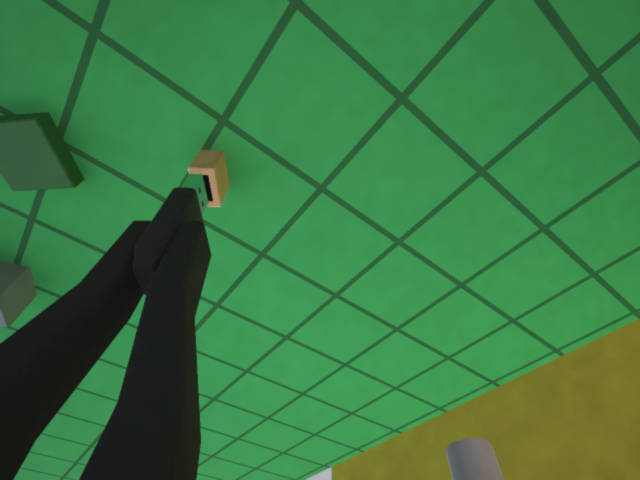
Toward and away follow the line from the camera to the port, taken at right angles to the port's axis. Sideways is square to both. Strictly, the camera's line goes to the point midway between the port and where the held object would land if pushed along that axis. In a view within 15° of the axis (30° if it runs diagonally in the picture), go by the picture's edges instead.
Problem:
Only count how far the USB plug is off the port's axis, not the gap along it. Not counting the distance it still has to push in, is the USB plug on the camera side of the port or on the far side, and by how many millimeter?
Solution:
On the camera side, 10.6 mm.
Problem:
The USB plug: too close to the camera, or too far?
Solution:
Too close
